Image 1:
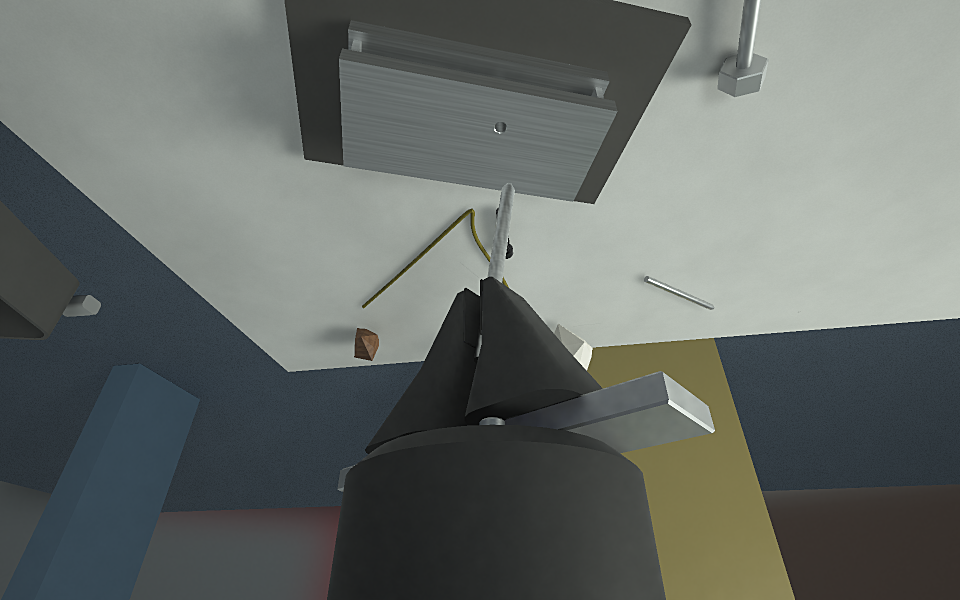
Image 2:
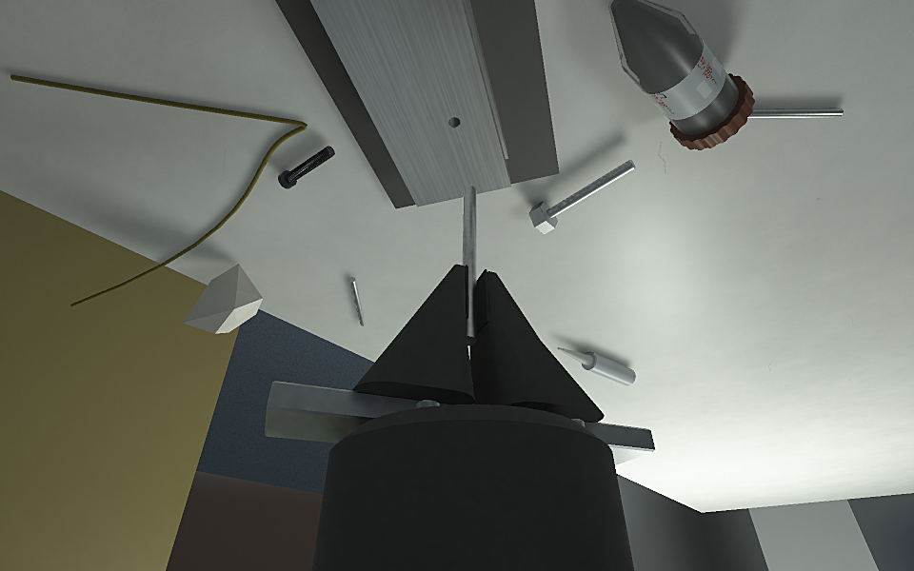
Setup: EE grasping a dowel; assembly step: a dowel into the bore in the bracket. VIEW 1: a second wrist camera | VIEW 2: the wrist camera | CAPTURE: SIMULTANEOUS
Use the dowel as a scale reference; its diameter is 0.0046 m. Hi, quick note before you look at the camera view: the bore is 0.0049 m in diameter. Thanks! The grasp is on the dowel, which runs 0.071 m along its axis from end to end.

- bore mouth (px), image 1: x=500, y=127
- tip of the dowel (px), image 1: x=509, y=185
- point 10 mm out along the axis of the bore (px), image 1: x=501, y=143
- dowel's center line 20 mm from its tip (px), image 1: x=502, y=225
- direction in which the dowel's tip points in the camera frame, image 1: [0.13, -0.80, 0.59]
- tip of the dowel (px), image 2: x=470, y=186
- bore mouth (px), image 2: x=454, y=122
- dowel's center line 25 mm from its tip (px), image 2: x=469, y=230
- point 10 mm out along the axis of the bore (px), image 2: x=454, y=137
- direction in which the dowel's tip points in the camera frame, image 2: [0.03, -0.74, 0.67]
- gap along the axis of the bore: 40.3 mm
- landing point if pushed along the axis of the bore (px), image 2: x=468, y=120
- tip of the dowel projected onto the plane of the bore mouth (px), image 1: x=505, y=114

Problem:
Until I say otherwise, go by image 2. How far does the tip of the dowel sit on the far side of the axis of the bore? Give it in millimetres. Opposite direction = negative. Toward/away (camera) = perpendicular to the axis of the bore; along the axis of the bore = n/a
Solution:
-0.9

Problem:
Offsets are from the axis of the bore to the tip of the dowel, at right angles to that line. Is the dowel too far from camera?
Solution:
No

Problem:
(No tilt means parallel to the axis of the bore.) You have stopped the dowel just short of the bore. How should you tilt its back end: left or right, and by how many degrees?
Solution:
Right, 2°

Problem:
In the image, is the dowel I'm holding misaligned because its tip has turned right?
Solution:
Yes

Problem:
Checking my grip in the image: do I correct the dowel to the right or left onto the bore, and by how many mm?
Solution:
Left, 6.1 mm

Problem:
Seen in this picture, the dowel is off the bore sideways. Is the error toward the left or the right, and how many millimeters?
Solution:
Toward the right, 6.1 mm

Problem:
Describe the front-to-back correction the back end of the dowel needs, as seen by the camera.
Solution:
Leaning away from the camera
